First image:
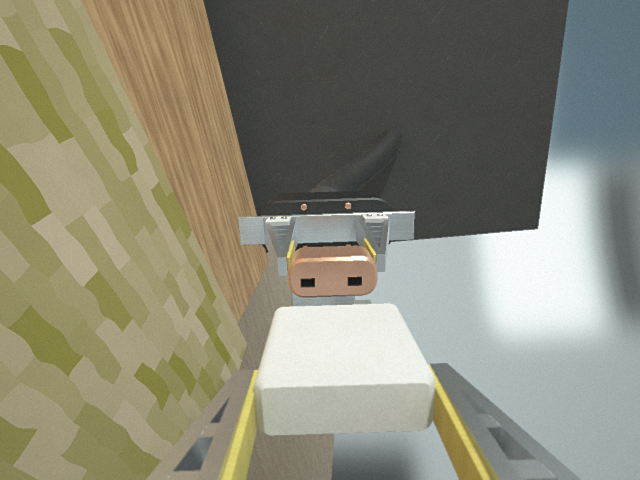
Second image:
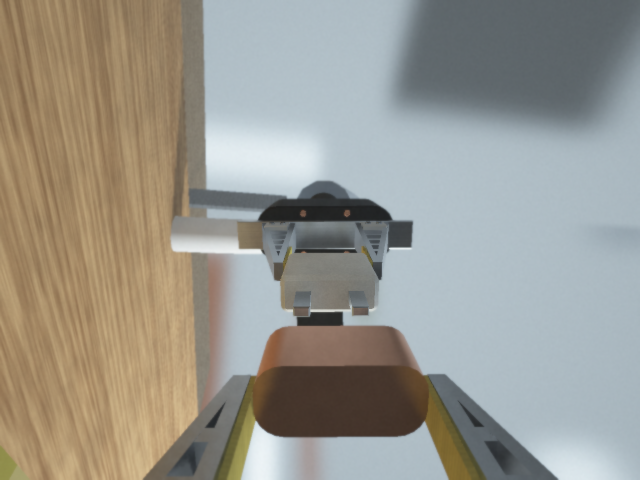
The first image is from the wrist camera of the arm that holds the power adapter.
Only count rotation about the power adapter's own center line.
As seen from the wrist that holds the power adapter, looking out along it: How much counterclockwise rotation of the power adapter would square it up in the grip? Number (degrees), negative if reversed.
0

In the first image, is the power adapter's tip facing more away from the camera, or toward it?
Away

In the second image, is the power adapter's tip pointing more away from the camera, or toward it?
Toward
